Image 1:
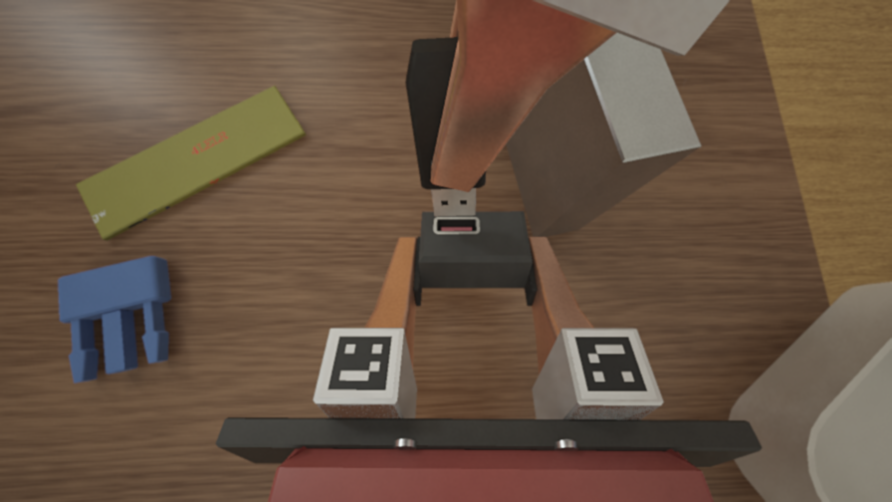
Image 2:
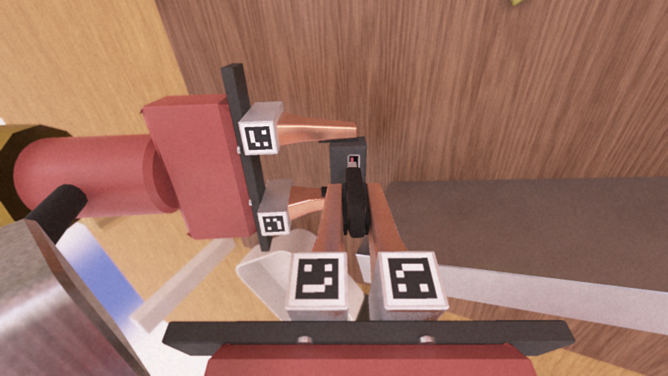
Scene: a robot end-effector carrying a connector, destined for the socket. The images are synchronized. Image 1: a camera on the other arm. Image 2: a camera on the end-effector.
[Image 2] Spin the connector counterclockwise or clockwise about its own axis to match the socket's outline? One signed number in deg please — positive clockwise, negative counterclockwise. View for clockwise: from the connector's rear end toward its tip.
0

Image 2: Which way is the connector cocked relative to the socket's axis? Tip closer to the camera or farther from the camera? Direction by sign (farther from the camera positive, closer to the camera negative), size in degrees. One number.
2

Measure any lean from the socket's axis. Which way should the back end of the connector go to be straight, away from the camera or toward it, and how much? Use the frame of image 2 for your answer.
Away from the camera, 2 degrees.

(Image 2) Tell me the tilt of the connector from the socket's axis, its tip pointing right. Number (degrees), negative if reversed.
0

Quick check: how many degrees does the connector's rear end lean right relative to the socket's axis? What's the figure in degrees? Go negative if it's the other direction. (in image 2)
0

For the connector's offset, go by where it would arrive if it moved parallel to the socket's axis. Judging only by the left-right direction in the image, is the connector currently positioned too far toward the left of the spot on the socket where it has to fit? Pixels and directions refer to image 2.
Yes

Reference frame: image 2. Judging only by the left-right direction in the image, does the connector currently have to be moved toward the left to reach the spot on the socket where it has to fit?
No

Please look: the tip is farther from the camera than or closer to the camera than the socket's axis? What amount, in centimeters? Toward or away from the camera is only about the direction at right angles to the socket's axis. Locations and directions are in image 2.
closer, 0.07 cm

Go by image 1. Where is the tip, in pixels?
(454, 210)

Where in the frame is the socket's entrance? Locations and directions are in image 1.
(456, 225)

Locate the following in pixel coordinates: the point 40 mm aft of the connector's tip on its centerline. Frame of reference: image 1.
(447, 77)

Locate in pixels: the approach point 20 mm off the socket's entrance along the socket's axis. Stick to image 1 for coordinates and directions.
(457, 177)

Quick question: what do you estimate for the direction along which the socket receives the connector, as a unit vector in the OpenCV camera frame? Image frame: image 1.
[0.01, 0.59, 0.81]

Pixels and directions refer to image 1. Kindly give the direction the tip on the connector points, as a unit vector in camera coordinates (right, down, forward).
[0.06, 0.59, 0.80]

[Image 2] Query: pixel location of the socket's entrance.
(353, 166)

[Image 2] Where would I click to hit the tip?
(351, 172)

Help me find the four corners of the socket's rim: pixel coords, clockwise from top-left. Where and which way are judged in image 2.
(349, 155), (358, 155), (357, 176), (349, 176)

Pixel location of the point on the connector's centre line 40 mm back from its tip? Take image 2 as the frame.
(356, 214)

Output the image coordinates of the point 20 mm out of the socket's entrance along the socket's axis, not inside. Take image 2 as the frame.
(355, 184)

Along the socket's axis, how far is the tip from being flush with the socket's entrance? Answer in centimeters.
0.83 cm

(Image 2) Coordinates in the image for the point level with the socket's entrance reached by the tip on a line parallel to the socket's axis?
(351, 165)

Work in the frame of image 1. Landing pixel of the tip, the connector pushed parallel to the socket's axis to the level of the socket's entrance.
(454, 228)

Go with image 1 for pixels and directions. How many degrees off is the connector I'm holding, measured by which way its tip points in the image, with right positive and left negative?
2°

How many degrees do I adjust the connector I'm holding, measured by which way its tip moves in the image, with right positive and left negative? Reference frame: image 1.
-2°
